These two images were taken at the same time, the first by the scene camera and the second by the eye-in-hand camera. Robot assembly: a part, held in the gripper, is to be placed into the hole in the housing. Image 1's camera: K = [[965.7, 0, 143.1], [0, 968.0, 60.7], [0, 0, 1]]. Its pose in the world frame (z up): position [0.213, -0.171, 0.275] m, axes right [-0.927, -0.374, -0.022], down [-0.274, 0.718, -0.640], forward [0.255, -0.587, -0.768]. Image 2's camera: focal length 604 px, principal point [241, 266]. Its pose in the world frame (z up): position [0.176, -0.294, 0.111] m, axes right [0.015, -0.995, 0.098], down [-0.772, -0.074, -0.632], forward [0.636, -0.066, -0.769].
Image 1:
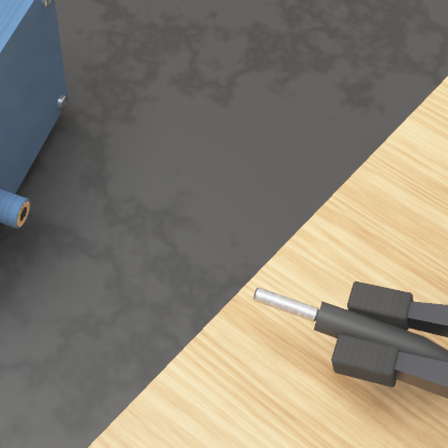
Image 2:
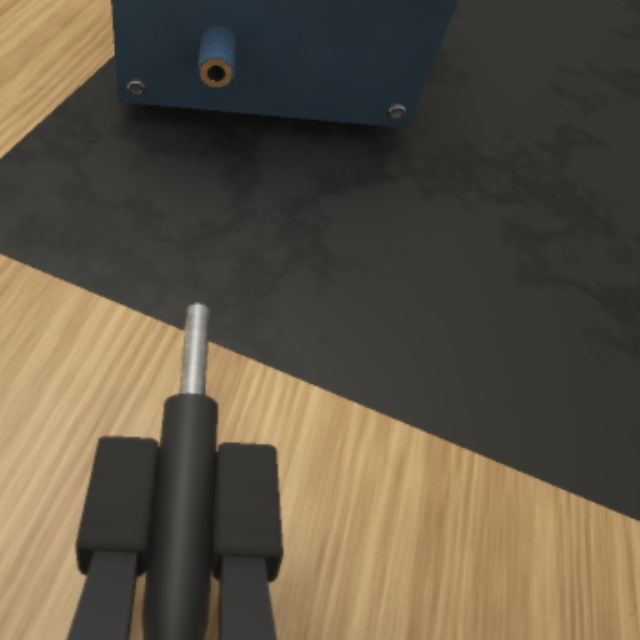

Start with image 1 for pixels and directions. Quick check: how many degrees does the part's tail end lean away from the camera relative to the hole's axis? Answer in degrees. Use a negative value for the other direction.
0

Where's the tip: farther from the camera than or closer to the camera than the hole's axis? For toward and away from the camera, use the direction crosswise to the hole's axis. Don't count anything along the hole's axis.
Closer

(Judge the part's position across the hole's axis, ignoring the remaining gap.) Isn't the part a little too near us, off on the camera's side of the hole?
Yes
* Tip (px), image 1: [254, 293]
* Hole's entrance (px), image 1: [23, 213]
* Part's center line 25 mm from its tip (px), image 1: [343, 324]
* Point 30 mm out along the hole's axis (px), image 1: [116, 246]
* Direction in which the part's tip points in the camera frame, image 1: [-0.93, -0.27, 0.26]
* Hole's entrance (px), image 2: [216, 73]
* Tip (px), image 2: [198, 308]
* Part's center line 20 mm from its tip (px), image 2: [190, 418]
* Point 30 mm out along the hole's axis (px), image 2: [210, 152]
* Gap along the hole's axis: 71.8 mm
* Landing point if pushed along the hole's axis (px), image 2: [216, 69]
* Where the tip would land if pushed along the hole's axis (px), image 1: [22, 212]
